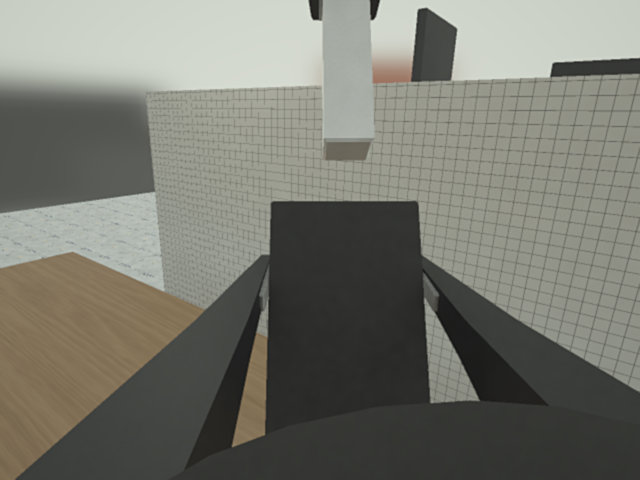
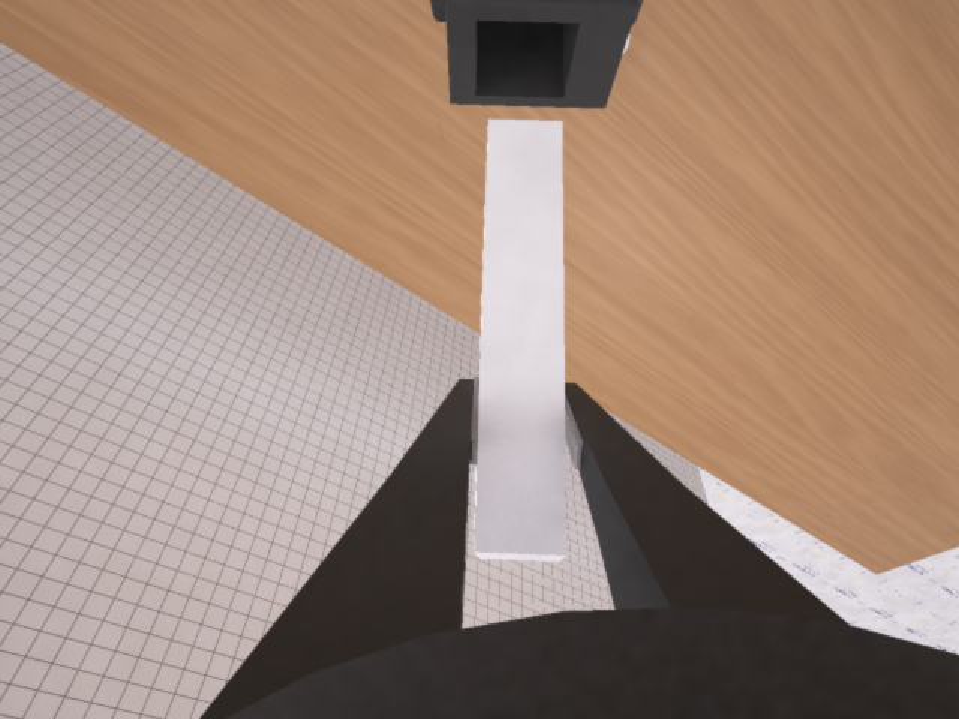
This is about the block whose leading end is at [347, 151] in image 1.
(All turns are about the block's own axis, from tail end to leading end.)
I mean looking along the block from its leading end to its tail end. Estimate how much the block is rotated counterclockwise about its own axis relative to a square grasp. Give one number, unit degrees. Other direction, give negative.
0
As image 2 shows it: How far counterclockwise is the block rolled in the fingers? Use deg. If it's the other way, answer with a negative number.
0
